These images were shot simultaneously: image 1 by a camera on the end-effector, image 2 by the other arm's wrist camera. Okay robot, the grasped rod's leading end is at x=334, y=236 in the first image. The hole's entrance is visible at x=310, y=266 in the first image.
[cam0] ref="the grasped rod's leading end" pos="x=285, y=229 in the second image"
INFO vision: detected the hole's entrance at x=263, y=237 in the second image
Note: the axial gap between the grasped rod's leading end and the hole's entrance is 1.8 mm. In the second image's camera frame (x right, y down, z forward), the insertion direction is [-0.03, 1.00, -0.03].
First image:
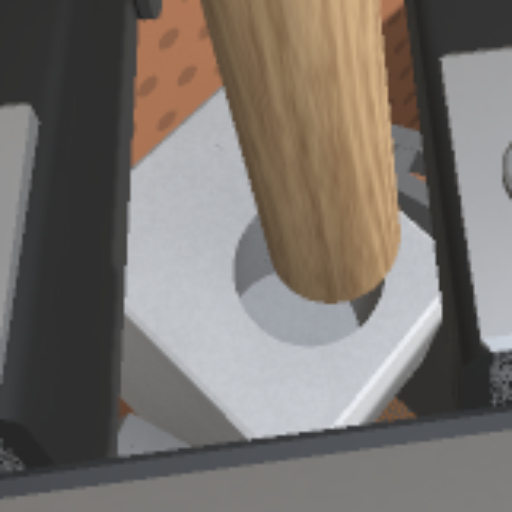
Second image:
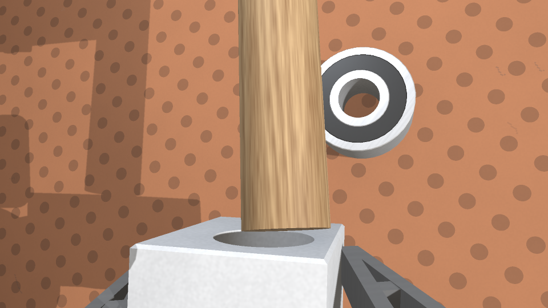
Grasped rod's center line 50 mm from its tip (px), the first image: x=296, y=27
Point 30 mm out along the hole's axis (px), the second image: x=268, y=90
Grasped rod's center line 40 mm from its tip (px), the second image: x=279, y=46
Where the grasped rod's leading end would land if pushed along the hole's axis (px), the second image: x=285, y=238
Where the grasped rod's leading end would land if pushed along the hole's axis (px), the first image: x=333, y=241
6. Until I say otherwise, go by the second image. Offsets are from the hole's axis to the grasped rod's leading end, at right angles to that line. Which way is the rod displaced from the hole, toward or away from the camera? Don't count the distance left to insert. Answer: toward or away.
toward
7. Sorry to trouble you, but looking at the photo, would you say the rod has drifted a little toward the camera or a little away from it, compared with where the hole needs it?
toward
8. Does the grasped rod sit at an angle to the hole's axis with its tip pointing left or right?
Right
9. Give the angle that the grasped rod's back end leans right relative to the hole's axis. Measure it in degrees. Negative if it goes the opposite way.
-3
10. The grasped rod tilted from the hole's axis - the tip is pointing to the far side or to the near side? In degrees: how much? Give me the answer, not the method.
Near side, 11°
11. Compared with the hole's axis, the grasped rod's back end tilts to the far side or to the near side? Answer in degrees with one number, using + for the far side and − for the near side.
11
